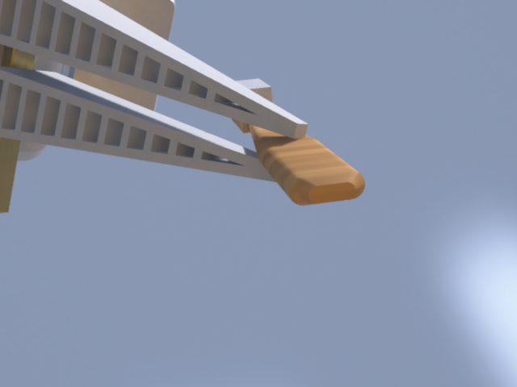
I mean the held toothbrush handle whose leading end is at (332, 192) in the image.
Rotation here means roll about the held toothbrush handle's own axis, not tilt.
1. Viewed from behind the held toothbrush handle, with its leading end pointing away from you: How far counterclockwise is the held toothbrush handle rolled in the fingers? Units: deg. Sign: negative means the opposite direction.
-17.8
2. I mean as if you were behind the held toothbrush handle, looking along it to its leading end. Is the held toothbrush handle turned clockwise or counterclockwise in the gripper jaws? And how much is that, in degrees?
Clockwise, 17.8°
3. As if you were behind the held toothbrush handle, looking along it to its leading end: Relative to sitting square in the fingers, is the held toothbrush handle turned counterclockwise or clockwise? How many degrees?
Clockwise, 17.8°
